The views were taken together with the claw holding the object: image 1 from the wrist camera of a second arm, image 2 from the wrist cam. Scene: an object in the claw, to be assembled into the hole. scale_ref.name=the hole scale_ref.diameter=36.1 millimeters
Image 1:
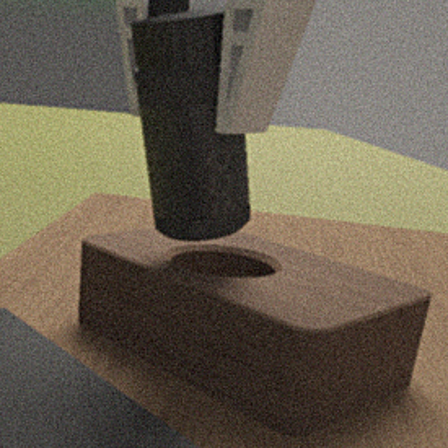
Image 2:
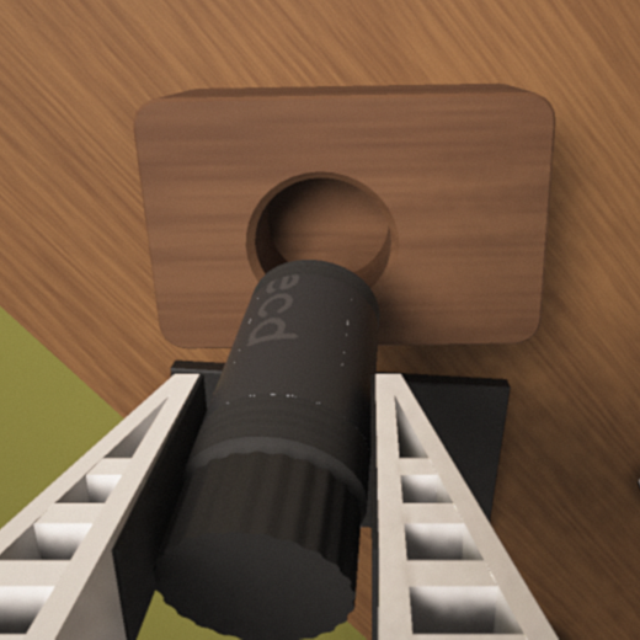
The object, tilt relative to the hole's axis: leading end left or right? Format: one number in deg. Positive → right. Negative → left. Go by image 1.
11

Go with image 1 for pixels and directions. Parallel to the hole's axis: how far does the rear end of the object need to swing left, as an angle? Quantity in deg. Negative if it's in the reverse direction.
-11

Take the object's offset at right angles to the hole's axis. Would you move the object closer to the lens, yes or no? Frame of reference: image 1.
No

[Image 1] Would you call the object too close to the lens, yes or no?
Yes

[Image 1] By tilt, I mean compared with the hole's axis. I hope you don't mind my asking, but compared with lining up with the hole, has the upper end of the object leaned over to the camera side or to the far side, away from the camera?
Camera side

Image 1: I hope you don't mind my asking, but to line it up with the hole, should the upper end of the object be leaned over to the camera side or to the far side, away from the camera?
Far side

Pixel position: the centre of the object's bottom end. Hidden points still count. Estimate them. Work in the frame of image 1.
[203, 226]

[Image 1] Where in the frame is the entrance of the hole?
[223, 259]

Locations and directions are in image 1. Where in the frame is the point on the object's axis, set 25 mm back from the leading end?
[195, 149]

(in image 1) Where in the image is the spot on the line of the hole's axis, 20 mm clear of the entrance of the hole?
[230, 201]

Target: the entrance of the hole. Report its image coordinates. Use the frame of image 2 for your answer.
[322, 246]

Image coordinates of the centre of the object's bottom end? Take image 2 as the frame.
[316, 307]

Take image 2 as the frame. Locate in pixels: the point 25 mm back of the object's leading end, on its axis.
[298, 387]

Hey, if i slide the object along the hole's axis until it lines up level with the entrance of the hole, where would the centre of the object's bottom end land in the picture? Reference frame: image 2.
[320, 285]

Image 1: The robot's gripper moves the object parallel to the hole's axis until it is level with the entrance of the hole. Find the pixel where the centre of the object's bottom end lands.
[198, 263]

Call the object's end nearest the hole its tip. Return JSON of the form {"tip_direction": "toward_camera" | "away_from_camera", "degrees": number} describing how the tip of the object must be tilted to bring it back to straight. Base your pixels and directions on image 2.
{"tip_direction": "away_from_camera", "degrees": 14}
